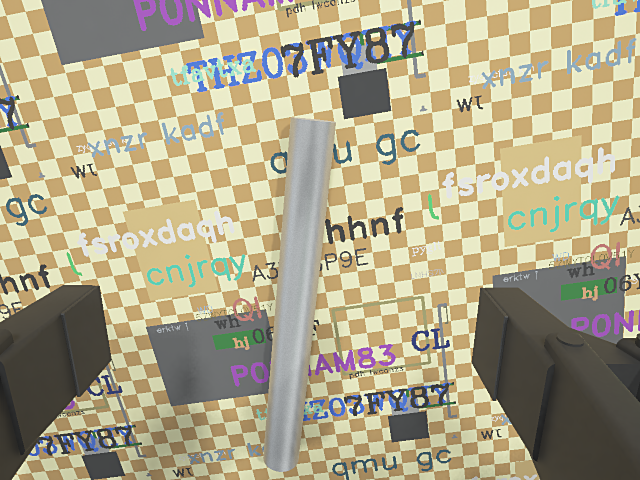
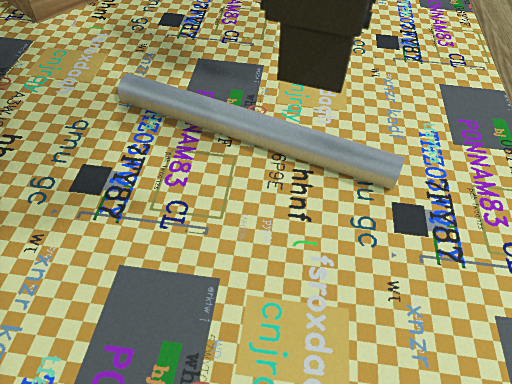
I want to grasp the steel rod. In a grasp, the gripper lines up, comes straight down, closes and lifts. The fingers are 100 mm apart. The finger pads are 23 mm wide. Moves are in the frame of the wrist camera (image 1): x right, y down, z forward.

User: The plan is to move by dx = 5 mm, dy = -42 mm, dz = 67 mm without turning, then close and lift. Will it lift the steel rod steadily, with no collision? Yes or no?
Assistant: No
